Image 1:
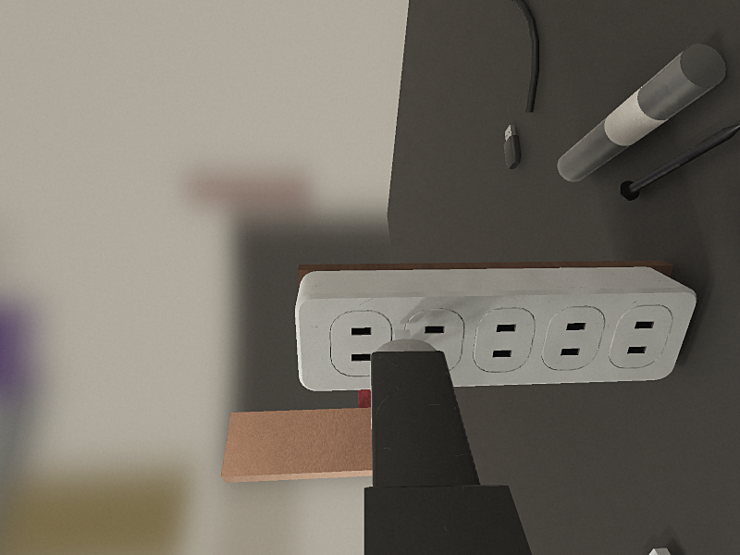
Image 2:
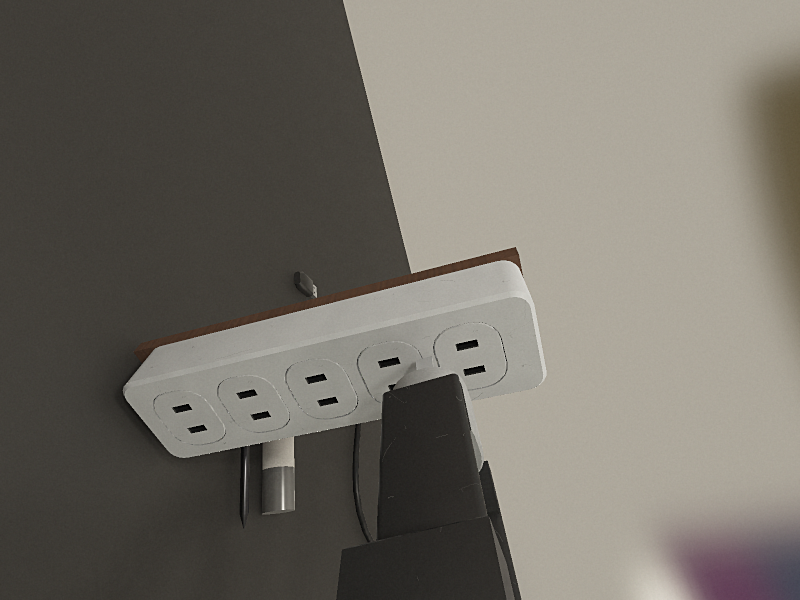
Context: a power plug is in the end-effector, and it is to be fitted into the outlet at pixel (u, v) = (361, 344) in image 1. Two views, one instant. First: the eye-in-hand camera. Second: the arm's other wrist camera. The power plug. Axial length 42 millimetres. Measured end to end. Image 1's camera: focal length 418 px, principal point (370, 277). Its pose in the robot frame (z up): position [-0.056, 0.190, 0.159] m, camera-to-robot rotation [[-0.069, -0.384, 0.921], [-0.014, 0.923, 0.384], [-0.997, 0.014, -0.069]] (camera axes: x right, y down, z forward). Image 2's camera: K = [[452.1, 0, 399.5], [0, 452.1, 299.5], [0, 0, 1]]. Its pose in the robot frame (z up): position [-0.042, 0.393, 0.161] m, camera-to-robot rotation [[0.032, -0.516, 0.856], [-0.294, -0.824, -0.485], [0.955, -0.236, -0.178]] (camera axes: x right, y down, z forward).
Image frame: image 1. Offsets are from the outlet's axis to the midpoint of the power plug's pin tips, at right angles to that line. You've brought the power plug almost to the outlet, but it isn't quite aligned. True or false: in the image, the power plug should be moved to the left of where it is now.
True

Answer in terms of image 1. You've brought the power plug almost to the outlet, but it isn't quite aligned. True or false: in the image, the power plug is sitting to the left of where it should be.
False

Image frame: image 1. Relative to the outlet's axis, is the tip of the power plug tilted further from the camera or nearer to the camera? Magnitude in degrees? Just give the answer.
nearer, 3 deg

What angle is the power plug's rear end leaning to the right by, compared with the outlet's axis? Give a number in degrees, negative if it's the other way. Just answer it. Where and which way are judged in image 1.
-4

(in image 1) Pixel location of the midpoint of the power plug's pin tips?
(401, 343)

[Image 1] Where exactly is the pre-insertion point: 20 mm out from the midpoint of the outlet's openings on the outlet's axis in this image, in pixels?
(363, 373)

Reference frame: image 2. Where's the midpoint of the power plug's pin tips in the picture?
(429, 372)

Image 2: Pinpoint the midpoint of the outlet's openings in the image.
(470, 358)

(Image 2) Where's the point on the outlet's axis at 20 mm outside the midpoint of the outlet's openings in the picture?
(476, 394)

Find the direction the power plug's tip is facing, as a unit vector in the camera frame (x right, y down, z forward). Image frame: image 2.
[-0.01, -0.44, 0.90]

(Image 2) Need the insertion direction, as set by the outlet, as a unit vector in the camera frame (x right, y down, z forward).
[0.03, -0.52, 0.86]

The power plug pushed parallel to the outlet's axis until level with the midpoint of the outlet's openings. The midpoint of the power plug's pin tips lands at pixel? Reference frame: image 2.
(429, 369)

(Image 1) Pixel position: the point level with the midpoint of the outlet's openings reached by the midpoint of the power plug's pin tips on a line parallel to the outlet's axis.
(401, 341)

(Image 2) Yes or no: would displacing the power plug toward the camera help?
Yes
